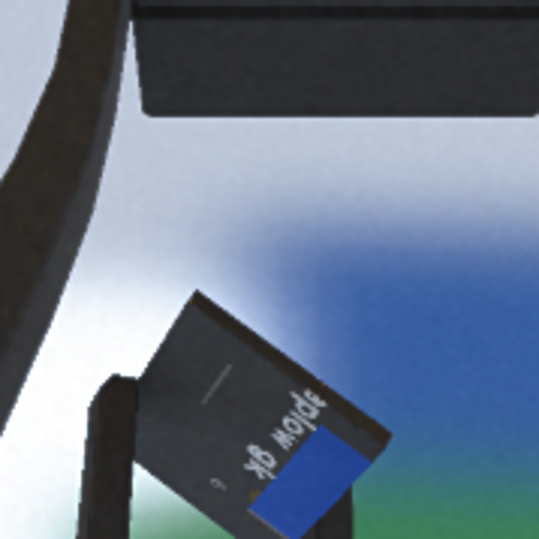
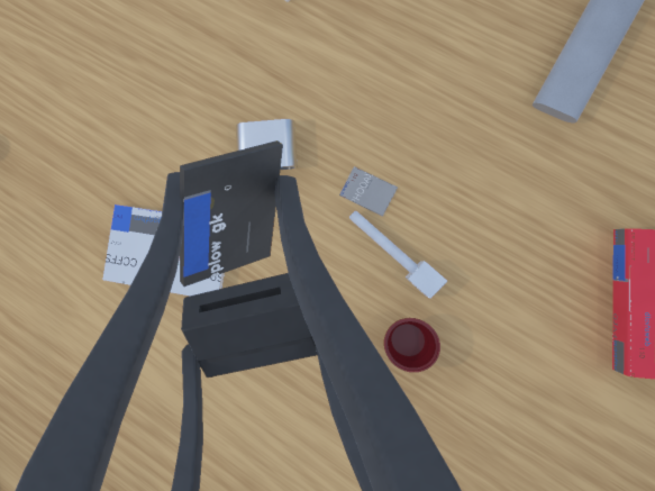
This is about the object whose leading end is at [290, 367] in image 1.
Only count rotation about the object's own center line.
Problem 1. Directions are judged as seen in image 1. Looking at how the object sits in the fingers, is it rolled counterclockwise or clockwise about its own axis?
Clockwise
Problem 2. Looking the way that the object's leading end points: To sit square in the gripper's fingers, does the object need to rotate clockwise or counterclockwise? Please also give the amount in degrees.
30 degrees clockwise
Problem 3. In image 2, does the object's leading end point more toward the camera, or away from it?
Away
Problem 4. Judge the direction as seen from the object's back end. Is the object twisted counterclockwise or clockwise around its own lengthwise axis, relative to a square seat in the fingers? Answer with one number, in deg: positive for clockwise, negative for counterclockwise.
-30
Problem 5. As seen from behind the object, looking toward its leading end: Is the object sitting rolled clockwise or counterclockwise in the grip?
Counterclockwise
